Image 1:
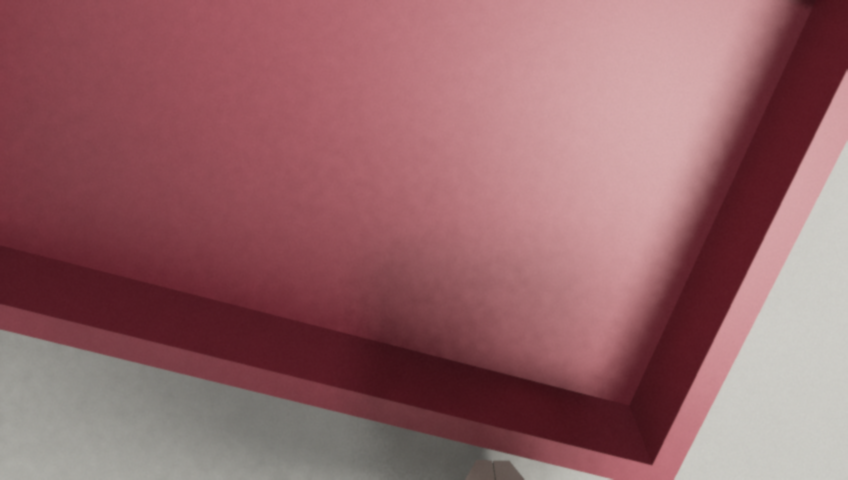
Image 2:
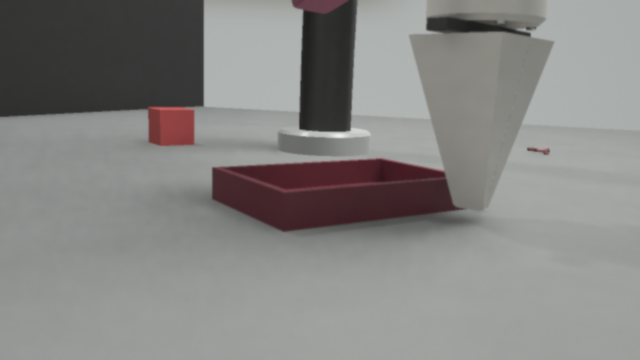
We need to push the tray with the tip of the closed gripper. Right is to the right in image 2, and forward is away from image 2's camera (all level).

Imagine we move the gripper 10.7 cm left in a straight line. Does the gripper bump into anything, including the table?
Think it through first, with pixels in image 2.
Path of the gripper's tip: (470, 208) to (261, 201)
Height above the table: 0.6 cm to 0.6 cm
After 1.2 cm, a finger hits the tray at (437, 179).
Answer: Yes
